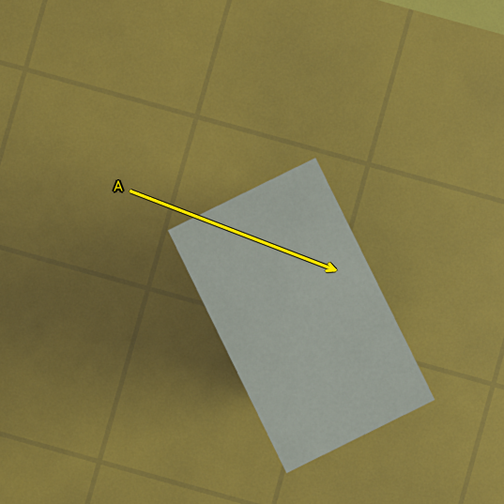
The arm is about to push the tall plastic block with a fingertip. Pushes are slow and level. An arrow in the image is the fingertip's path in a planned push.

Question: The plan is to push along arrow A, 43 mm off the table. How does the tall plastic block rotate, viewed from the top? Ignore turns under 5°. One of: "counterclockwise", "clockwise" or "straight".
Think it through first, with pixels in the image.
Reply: The push goes from (130, 191) to (335, 269).
In the image, it goes mostly right.
The center of mass is at (312, 306).
The push's line passes above the center of mass.
Pushing right, above the center of mass, turns it clockwise.
Answer: clockwise
